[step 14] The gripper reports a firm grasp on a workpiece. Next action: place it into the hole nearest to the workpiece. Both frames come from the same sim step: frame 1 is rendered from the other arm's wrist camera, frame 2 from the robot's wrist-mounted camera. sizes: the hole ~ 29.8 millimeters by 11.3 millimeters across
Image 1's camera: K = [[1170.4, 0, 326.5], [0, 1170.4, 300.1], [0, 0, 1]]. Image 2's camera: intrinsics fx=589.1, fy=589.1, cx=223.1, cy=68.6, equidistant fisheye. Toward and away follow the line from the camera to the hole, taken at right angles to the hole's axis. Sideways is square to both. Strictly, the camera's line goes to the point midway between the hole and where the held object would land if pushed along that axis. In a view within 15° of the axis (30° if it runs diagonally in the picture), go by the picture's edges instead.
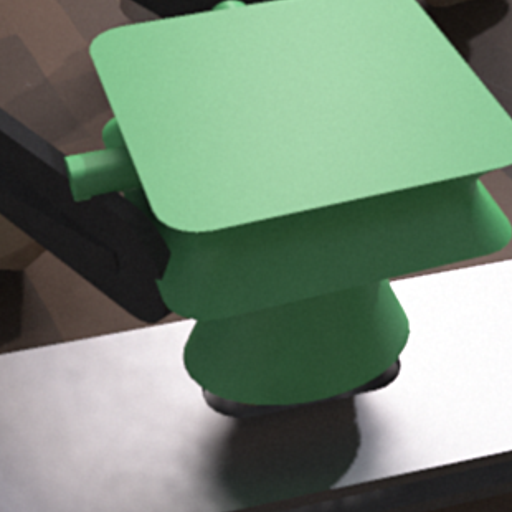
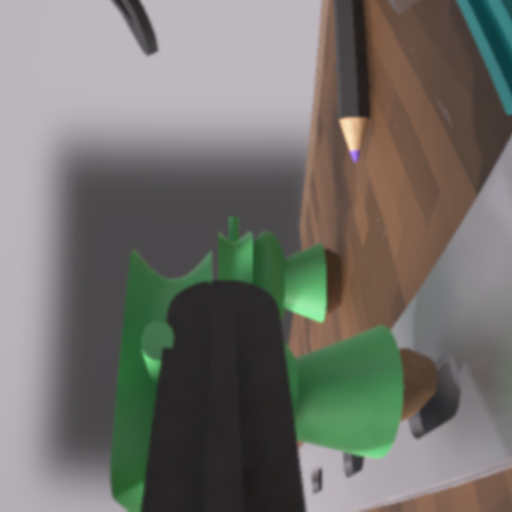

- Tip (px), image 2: (419, 389)
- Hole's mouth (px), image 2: (430, 399)
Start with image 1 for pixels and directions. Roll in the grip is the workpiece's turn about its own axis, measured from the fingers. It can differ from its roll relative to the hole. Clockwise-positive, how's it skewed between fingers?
+26°
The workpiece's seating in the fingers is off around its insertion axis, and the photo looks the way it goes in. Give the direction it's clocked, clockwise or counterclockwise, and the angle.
clockwise, 26°
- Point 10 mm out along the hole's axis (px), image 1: (303, 327)
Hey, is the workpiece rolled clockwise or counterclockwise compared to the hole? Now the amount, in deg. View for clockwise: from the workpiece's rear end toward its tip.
Counterclockwise, 4°
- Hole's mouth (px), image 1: (302, 375)
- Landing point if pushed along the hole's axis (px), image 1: (298, 386)
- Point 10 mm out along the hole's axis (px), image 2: (375, 406)
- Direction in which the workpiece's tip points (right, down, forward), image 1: [-0.02, 0.72, 0.69]
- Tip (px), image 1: (298, 376)
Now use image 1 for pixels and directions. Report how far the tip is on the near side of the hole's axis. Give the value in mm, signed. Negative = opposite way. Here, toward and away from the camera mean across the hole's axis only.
2.2
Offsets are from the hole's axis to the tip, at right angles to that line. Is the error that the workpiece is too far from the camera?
No
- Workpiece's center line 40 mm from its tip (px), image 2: (187, 400)
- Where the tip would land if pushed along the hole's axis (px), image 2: (431, 388)
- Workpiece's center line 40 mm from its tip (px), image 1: (298, 150)
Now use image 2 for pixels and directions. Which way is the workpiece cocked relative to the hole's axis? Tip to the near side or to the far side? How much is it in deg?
0°
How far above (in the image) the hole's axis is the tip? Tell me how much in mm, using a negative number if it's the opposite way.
2.1
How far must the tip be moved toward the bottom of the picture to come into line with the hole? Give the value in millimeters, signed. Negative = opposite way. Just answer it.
2.1
